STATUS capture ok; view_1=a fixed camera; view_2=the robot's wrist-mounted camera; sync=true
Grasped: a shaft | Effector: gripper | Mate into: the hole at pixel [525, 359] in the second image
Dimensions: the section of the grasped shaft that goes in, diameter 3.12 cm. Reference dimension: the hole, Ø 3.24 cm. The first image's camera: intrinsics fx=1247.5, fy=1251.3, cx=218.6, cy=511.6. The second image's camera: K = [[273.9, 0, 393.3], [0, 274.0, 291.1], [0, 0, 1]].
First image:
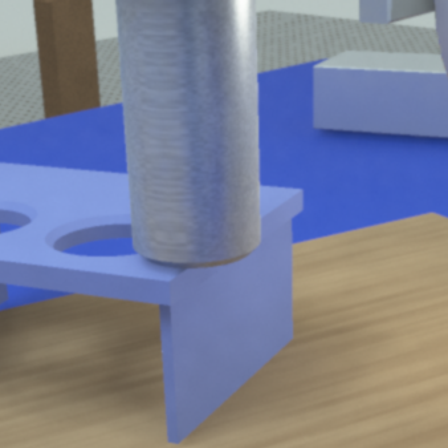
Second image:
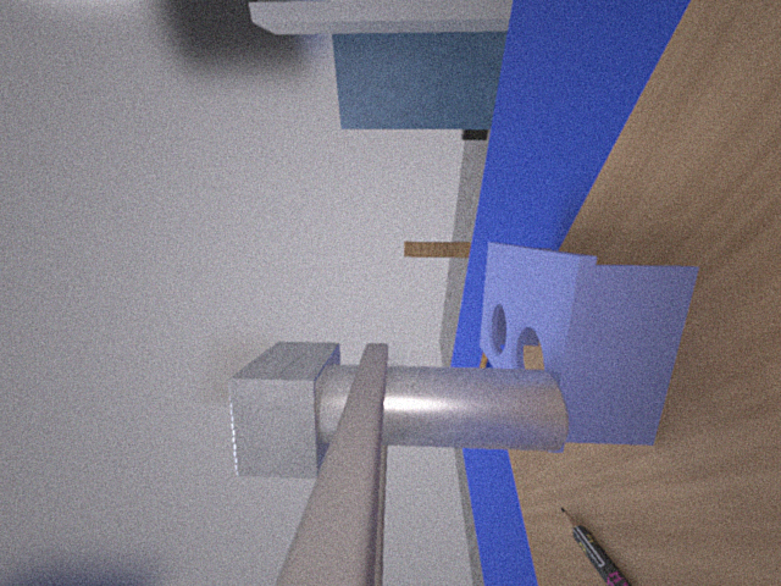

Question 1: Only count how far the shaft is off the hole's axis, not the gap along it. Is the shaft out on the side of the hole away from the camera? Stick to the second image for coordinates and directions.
No
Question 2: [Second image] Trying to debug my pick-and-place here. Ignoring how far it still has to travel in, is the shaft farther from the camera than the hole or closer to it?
Closer
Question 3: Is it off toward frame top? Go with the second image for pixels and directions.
No
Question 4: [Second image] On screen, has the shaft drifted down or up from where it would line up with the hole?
Down
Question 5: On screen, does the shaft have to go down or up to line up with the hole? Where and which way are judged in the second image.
Up
